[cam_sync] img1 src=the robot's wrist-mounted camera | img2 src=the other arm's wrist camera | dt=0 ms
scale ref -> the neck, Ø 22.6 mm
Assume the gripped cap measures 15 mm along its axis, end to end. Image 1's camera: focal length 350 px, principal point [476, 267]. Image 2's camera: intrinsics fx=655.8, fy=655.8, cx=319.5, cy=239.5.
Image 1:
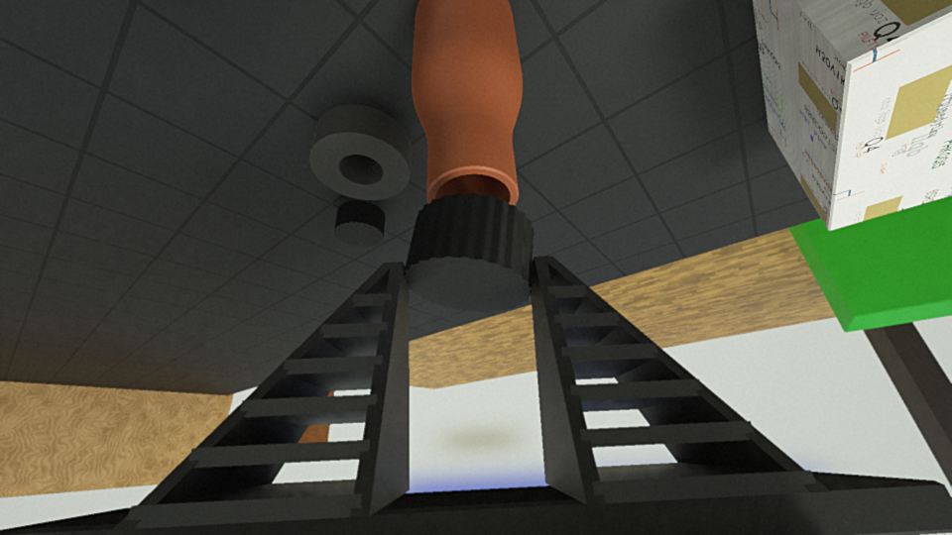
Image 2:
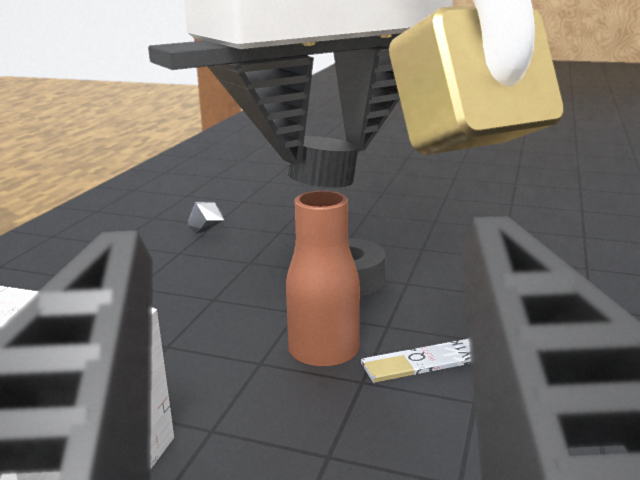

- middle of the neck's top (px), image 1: [472, 200]
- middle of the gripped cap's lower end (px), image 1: [474, 231]
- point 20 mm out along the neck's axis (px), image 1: [476, 272]
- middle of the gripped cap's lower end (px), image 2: [320, 178]
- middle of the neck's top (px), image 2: [321, 198]
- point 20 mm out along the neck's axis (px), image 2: [320, 153]
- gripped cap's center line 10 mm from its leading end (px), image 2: [323, 154]
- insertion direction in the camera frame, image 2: [0.02, 0.92, 0.40]
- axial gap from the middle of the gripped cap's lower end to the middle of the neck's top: 9.2 mm
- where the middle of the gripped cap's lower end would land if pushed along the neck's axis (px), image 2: [321, 198]
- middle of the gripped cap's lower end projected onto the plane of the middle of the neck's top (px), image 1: [473, 200]
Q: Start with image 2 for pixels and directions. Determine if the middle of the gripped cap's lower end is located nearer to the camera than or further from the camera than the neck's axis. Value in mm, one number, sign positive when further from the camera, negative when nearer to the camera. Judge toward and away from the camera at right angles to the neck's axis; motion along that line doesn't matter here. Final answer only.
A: 0.0
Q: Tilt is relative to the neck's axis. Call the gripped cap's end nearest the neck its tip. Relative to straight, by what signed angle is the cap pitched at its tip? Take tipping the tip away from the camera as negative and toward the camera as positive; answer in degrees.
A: +4°
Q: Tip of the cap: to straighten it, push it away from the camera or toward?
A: Away
